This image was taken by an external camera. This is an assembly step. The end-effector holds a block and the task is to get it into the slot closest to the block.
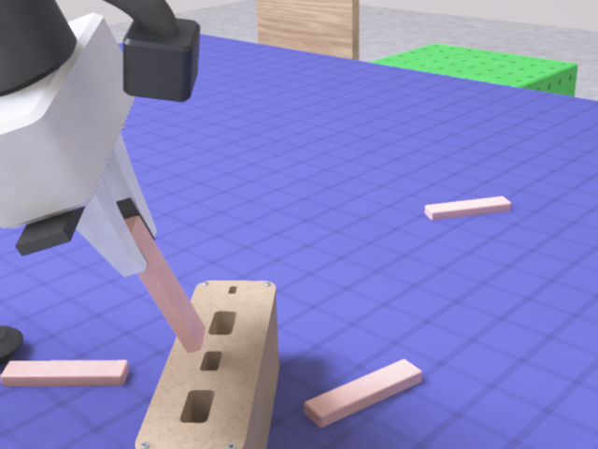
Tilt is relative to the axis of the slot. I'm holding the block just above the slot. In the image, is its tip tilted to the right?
Yes
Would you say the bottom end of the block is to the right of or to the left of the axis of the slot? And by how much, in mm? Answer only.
Left, 6.6 mm
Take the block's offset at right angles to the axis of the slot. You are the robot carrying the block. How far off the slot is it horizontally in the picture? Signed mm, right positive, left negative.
-6.6 mm
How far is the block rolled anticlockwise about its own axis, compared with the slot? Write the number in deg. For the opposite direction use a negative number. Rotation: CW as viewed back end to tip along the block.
0
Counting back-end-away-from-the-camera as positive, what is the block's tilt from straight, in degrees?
-8 degrees
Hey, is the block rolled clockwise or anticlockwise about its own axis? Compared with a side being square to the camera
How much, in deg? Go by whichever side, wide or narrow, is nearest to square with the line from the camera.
Clockwise, 28°
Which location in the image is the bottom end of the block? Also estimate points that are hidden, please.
(197, 340)
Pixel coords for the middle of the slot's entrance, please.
(211, 360)
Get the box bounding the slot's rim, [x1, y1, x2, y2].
[199, 351, 223, 371]
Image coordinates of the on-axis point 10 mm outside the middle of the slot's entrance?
(210, 345)
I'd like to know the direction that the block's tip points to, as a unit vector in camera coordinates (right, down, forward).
[0.35, 0.77, 0.54]
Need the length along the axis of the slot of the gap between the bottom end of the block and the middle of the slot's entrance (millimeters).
12.5 mm
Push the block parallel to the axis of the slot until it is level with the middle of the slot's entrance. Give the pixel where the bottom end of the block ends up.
(198, 360)
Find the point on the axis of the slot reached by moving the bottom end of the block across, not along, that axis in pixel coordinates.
(209, 341)
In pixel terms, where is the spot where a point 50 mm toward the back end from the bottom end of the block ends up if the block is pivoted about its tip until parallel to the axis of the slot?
(189, 256)
